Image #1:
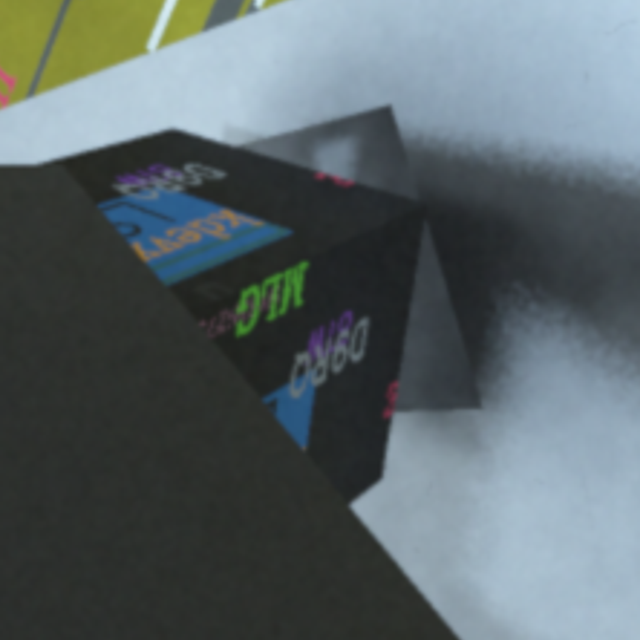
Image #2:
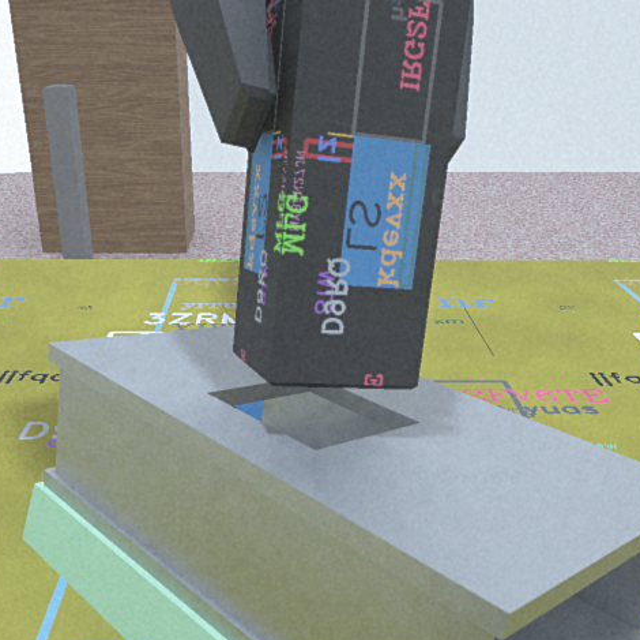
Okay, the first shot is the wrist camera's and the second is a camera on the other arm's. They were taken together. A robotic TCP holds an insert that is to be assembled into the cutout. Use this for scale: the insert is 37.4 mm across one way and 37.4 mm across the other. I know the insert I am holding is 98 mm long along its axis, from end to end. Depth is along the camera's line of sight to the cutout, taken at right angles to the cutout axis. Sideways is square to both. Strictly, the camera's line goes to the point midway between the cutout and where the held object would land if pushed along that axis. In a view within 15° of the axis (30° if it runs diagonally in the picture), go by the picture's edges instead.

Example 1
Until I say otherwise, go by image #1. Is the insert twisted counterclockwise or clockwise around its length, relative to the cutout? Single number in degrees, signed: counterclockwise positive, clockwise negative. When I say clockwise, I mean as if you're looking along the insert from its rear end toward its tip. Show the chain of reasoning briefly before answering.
Across its tip, its midline runs from (261, 408) to (293, 169)
Matched to the cutout, that would run from (316, 419) to (238, 167)
So it's rolled about 28° clockwise
Answer: -28
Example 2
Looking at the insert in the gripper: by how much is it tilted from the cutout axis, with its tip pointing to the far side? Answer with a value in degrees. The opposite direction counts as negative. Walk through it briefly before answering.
If it were straight, the insert would be seen about 41° from end-on
It's seen about 35° from end-on
Its rear end leans 41 - 35 = 6° to the near side, so its tip points to the far side
Answer: 6
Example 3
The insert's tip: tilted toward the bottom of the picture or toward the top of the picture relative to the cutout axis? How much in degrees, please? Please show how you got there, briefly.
Tip at (277, 291)
10 mm back along its center line: (237, 311)
If it were straight, that would be at (229, 308)
The difference has a component of 4.6 px toward the bottom of the picture
At about 7.95 px/mm, that's 4.6 / 7.95 = 0.6 mm
Its rear end leans asin(0.6 / 10) = 3° that way, so its tip points toward the top of the picture
Answer: up, 3 degrees
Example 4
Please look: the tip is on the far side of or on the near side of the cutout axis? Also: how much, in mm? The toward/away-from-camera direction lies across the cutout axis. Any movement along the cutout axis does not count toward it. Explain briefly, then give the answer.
Image #1: tip at (277, 291), cutout at (312, 272)
Image #2: tip at (319, 372), cutout at (313, 407)
Let g be the gap along the axis, d the offset away from image #1's camera, and s the offset downward in image #1
s ≈ 0.9 mm
In image #1 it looks 5.4 mm out along the axis: 0.63 g + 0.78 d = 5.4
In image #2 it looks 9.2 mm out along the axis: 0.94 g - 0.18 d + 0.28 s = 9.2
Solving: g = 9.4 mm, d = -0.7 mm
Answer: near side, 0.7 mm
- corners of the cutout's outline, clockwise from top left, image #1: (175, 162), (391, 104), (483, 409), (245, 417)
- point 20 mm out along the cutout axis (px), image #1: (220, 304)
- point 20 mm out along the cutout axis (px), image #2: (325, 333)
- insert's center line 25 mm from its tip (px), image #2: (329, 274)
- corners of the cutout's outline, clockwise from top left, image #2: (206, 392), (312, 375), (420, 422), (315, 450)
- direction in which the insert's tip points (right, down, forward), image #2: [-0.09, 0.97, 0.24]
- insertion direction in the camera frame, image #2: [-0.13, 0.93, 0.35]
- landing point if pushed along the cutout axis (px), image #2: (313, 406)
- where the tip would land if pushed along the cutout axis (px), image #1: (318, 277)
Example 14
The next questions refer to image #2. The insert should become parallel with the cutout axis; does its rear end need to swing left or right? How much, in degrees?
right, 3 degrees
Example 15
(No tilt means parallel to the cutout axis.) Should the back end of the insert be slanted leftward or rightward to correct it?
It should be slanted rightward.
